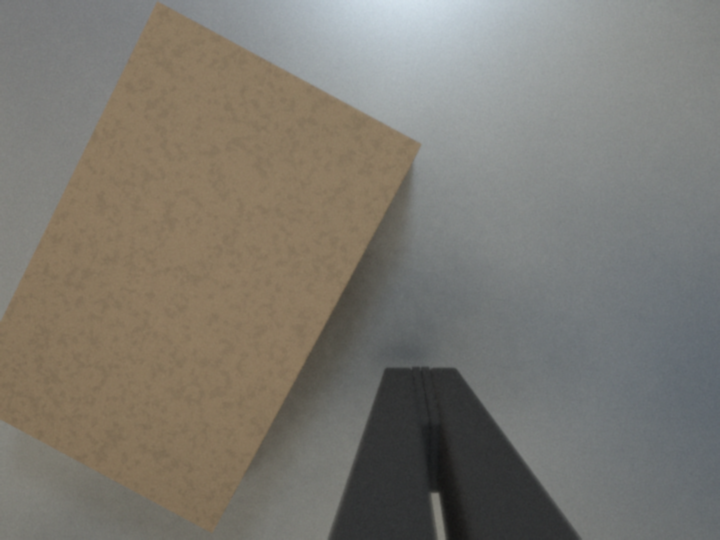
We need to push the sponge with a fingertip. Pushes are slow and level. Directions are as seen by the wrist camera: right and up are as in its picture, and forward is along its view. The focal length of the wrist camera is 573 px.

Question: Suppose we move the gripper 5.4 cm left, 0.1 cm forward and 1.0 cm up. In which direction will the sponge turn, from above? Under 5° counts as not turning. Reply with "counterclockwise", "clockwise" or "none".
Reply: clockwise

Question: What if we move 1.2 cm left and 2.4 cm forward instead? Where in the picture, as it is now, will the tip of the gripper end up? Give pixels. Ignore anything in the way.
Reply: (369, 378)

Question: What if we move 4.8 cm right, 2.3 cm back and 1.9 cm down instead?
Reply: (661, 512)
